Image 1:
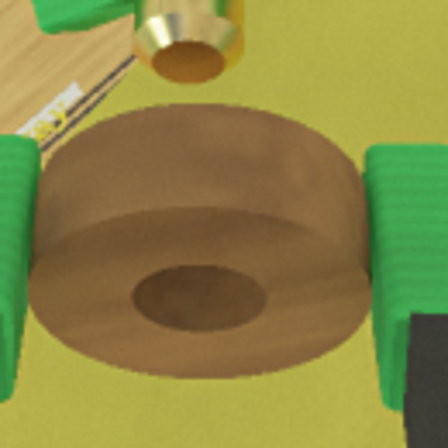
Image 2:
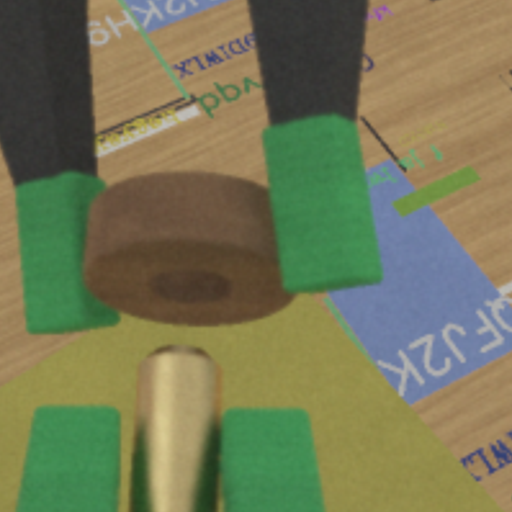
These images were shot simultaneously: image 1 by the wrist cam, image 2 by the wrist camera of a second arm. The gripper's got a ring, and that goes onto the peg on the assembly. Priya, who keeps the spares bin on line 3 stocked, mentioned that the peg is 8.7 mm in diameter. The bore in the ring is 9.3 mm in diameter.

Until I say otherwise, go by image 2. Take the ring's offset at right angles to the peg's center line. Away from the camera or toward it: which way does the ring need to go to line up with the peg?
toward
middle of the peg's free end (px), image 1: (188, 62)
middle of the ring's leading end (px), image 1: (201, 195)
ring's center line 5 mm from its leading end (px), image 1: (200, 259)
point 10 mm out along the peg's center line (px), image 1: (184, 182)
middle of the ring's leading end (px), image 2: (190, 286)
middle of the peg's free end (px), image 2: (181, 354)
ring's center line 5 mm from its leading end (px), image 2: (192, 244)
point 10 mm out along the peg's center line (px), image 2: (185, 263)
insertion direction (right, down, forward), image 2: [-0.06, 0.81, -0.58]
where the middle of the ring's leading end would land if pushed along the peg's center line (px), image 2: (187, 366)
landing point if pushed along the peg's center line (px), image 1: (203, 89)
